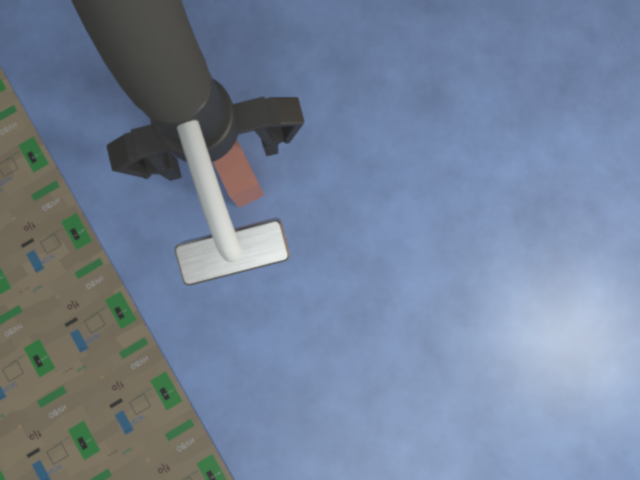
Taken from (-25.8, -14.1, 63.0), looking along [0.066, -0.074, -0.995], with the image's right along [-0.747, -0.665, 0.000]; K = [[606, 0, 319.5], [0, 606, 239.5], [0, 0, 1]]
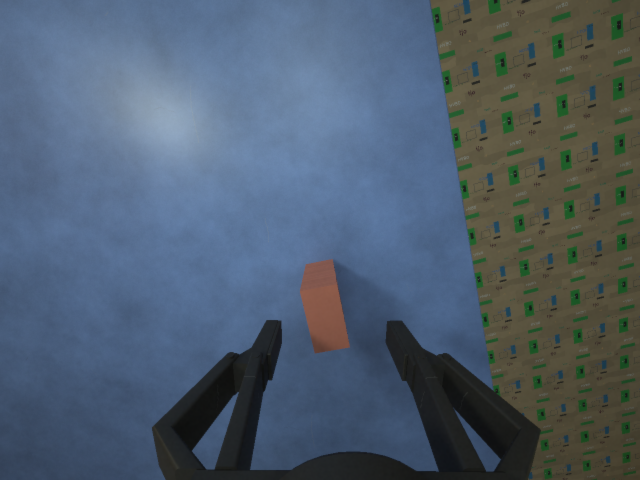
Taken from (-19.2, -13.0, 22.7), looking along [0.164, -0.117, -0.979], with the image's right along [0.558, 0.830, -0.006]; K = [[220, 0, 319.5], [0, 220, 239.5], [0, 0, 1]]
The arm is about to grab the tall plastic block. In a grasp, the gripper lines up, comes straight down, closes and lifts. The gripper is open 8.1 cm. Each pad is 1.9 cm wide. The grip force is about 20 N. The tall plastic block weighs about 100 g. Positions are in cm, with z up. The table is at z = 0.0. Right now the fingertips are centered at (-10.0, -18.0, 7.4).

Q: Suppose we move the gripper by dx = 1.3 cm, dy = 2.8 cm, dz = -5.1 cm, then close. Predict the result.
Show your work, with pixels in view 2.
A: Open fingertips: (320, 295) and (402, 296)
Their height above the table: 2.3 cm
Way in: a finger hits the tall plastic block at (320, 331).
Answer: A finger hits the tall plastic block on the way in.

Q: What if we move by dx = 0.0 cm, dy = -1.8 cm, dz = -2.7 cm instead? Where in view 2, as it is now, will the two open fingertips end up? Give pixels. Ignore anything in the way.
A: (270, 323) and (360, 323)

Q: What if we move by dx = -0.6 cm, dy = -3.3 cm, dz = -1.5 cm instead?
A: (249, 334) and (344, 334)
